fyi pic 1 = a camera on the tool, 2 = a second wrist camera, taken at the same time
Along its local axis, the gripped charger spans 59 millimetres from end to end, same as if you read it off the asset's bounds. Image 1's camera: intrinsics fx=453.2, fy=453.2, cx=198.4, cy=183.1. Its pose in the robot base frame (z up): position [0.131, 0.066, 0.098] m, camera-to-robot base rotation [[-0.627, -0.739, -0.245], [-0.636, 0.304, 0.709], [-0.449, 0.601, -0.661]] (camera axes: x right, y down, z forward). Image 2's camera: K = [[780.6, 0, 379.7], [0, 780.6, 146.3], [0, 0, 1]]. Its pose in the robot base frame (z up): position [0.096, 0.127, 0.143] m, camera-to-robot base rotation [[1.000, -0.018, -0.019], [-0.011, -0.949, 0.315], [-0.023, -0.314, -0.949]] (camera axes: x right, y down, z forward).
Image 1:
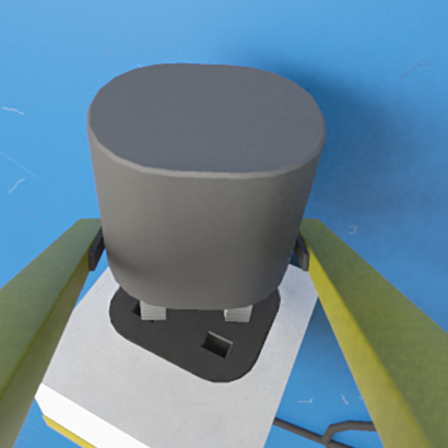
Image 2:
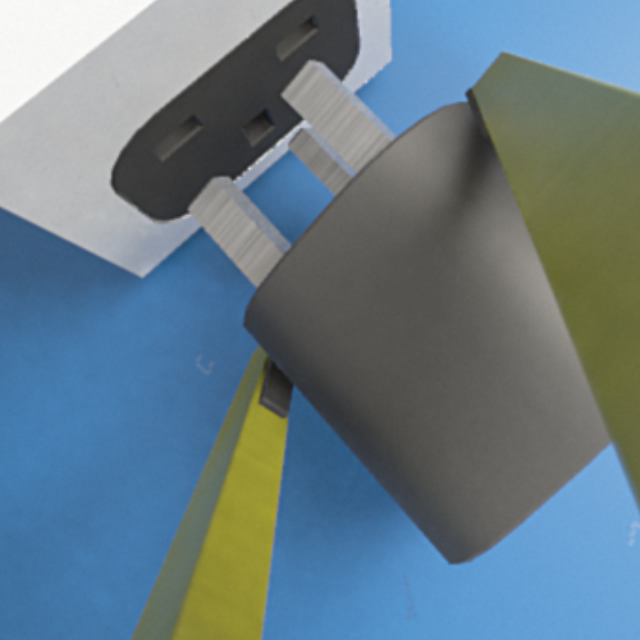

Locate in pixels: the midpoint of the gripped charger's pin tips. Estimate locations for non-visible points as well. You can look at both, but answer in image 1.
(195, 284)

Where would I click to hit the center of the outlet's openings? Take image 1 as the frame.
(196, 300)

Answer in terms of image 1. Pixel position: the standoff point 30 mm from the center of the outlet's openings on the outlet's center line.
(201, 233)

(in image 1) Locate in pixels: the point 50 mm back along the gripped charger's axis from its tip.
(204, 147)

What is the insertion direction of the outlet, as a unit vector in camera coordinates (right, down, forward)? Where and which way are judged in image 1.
[-0.04, 0.72, 0.69]

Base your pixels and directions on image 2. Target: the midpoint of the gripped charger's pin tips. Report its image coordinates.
(283, 135)

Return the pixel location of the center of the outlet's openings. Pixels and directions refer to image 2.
(251, 110)

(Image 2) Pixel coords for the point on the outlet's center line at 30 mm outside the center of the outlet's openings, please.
(386, 252)

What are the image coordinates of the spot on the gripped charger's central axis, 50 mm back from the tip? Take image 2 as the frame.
(522, 384)

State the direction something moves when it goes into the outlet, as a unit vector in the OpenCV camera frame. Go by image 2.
[-0.69, -0.69, 0.24]

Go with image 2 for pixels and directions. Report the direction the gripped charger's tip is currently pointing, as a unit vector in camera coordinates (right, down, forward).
[-0.69, -0.69, 0.24]

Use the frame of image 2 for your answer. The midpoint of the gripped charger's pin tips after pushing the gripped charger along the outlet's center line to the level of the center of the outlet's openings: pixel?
(257, 108)

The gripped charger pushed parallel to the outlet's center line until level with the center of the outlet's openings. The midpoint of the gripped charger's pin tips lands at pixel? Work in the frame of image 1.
(194, 296)

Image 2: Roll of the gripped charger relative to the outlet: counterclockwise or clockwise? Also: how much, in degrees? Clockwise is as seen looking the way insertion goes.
counterclockwise, 26.7°

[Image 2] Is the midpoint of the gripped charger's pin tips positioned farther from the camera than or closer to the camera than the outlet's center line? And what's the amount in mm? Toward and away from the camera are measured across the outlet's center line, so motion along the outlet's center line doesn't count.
farther, 1.2 mm

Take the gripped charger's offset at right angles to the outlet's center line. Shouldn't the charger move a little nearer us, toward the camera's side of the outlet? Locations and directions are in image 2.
Yes

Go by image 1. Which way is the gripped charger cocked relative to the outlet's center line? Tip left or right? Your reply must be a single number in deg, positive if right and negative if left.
0.0

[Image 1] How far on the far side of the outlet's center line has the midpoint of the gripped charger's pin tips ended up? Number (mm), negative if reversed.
+1.4
